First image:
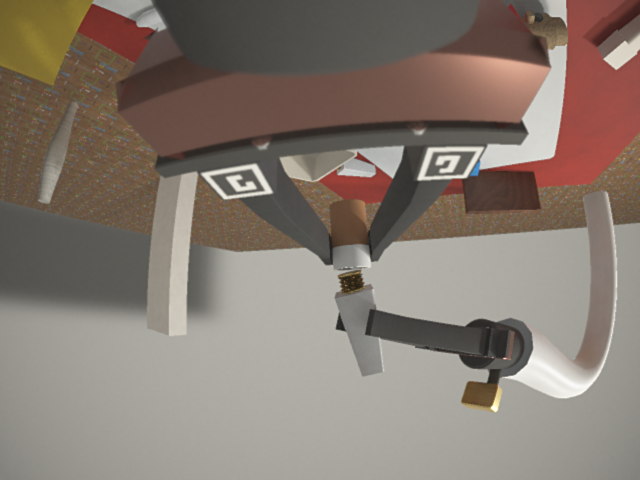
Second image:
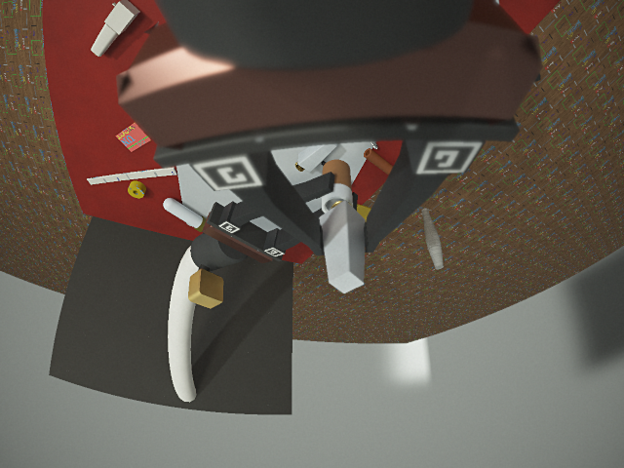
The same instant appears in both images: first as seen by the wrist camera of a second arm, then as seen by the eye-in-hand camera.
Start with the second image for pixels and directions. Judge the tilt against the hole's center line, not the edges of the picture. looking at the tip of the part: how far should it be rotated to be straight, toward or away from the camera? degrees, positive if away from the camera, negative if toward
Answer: -13°
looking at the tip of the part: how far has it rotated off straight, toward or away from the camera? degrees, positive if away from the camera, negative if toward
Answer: +13°
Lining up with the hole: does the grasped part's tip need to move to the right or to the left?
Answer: Left
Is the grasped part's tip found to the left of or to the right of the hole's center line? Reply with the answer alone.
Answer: Right
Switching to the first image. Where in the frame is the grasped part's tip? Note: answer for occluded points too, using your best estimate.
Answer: (349, 272)
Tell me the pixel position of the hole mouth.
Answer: (352, 268)
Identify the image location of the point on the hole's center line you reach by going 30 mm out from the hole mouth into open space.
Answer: (355, 318)
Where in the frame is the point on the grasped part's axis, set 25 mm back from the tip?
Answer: (358, 311)
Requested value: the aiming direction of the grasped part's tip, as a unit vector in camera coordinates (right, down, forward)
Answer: [-0.24, -0.97, 0.04]
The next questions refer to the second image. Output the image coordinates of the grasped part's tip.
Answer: (341, 209)
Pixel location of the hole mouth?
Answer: (337, 207)
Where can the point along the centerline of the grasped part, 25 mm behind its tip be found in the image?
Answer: (343, 232)
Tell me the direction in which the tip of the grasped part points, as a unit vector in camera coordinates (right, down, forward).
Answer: [0.04, -0.67, 0.74]
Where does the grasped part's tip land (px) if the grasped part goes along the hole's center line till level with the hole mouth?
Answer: (341, 207)
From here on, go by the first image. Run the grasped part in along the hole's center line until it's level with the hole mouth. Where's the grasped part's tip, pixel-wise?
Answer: (348, 269)
